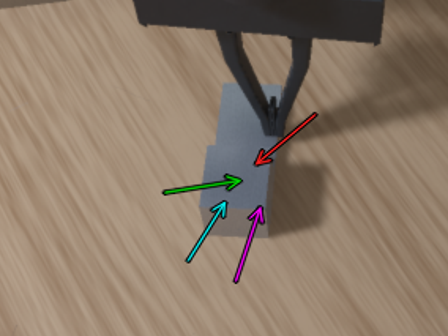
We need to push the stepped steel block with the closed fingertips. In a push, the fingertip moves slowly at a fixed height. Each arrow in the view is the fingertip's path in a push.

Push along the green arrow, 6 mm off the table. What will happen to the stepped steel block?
It slides along with almost no turn.
